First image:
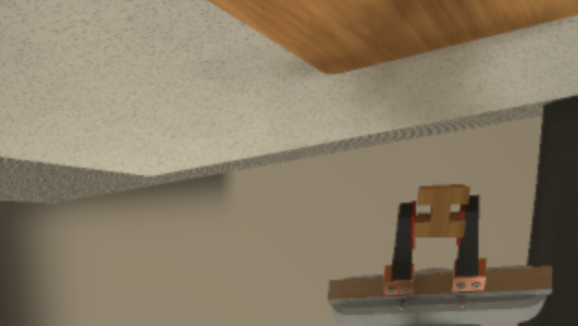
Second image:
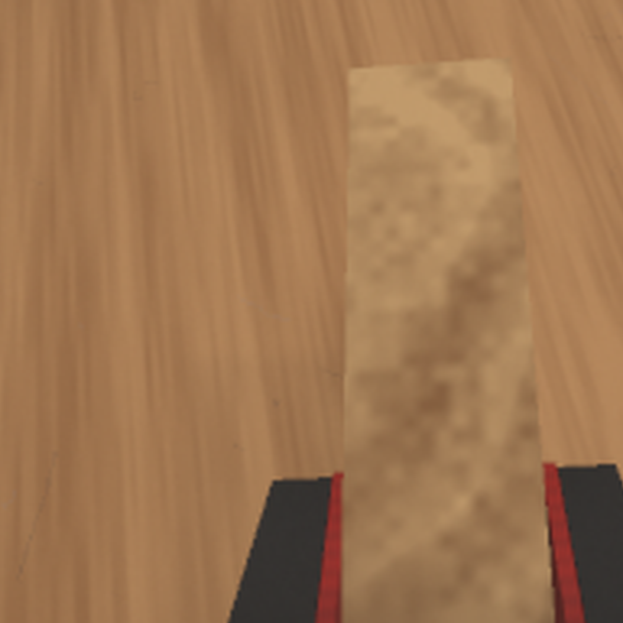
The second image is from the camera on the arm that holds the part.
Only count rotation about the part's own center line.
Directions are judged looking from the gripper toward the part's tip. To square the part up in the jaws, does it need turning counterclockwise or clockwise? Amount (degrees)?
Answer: 4 degrees clockwise
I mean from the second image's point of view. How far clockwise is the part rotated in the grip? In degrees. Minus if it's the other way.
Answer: -4
